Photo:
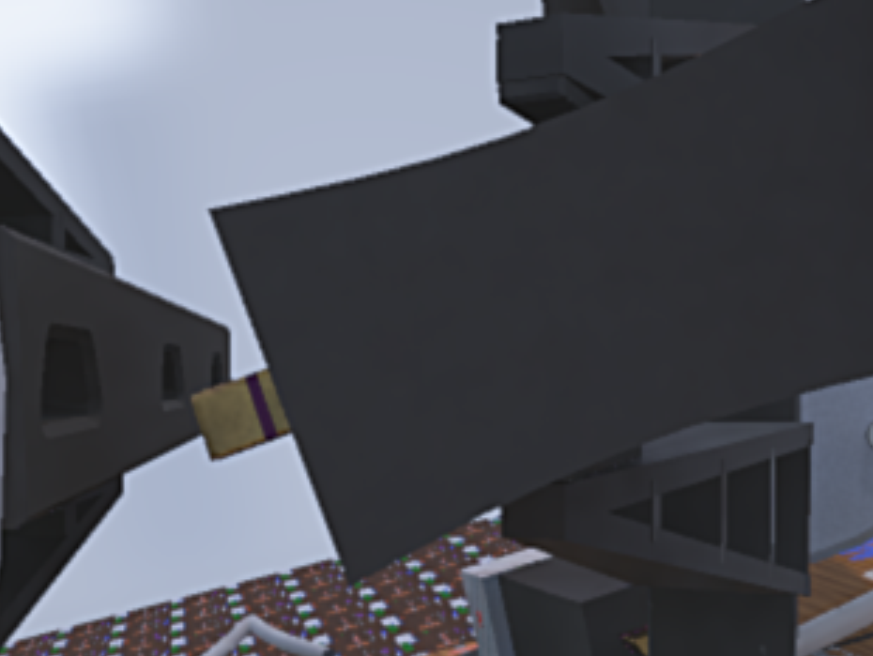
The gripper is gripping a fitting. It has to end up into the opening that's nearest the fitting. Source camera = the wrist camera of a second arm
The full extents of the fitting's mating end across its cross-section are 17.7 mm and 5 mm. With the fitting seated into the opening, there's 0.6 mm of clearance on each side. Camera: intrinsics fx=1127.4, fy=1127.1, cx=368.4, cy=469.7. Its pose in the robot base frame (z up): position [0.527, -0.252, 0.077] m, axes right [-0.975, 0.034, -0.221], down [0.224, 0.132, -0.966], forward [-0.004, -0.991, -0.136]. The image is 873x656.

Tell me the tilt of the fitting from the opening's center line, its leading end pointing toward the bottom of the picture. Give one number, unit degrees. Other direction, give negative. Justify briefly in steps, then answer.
Leading end at (211, 424)
50 mm back along its center line: (820, 200)
If it were straight, that would be at (853, 410)
The difference has a component of 211.2 px toward the top of the picture
At about 12.98 px/mm, that's 211.2 / 12.98 = 16.3 mm
Its tail end leans asin(16.3 / 50) = 19° that way, so its leading end points toward the bottom of the picture
=> 19

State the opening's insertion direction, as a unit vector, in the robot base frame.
[0.98, 0.00, 0.20]

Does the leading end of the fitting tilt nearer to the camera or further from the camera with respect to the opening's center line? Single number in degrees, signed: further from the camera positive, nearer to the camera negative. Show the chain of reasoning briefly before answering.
If it were straight, the fitting would be seen about 84° from end-on
It's seen about 84° from end-on
Its tail end leans 84 - 84 = 0°
=> 0

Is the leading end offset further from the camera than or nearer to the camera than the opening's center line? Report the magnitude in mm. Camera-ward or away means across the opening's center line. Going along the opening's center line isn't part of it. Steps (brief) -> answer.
Leading end at (211, 424), opening at (74, 379)
Gap along the axis ≈ 10.4 mm
Pushed straight in, it lands at (74, 427)
Its miss has a component of 1.0 px nearer to the camera
Scale that way ≈ 2.98 px/mm
Offset = 1.0 / 2.98 = 0.3 mm
=> nearer, 0.3 mm

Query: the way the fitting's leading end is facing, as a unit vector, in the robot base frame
[0.99, 0.02, -0.13]

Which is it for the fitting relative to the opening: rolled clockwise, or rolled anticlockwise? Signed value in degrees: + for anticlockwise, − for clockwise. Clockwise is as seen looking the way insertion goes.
0

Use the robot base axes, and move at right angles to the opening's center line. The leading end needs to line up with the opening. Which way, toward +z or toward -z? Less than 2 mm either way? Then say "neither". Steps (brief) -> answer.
Move toward the bottom of the picture ≈ -3.7 mm, along [0.20, 0.07, -0.98]
Move further from the camera ≈ 0.3 mm, along [0.01, -1.00, -0.07]
z: -3.7 × -0.98 + 0.3 × -0.07 = 3.6 mm
=> +z

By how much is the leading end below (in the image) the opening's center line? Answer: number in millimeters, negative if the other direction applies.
3.7

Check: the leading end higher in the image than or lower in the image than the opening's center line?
lower

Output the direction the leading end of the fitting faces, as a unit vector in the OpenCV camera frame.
[-0.94, 0.35, -0.01]

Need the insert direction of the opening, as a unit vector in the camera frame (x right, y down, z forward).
[-1.00, 0.02, -0.03]

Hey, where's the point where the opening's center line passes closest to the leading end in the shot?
(210, 376)

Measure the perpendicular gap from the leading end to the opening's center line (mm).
3.7 mm
